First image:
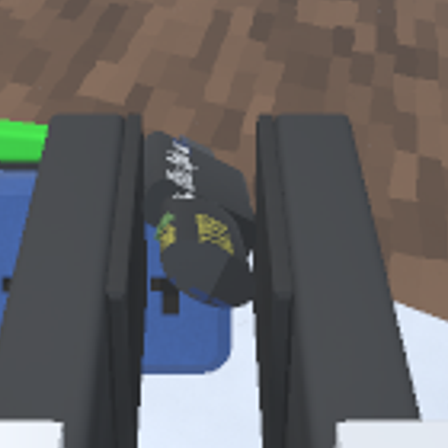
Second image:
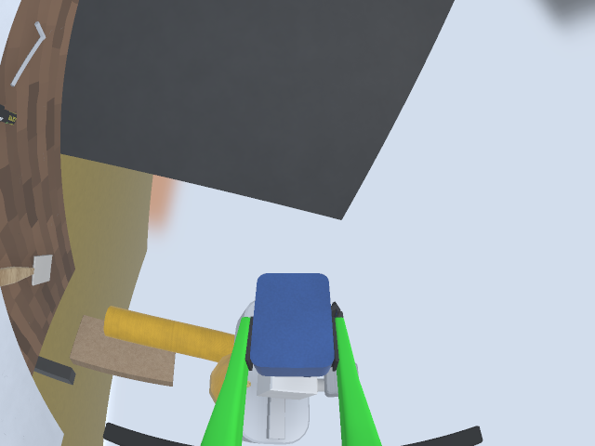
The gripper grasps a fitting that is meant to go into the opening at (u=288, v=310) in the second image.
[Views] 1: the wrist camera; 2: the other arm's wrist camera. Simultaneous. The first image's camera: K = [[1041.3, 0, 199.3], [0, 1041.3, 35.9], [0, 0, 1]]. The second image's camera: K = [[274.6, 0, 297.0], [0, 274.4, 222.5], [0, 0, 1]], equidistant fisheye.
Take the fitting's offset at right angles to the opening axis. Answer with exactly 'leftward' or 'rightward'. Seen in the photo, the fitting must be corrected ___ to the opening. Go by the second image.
leftward

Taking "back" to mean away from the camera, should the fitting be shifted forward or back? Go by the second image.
forward

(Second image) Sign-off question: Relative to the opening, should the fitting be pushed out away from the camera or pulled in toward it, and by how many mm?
In toward the camera, 4.7 mm

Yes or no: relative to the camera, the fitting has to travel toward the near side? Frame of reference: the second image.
Yes
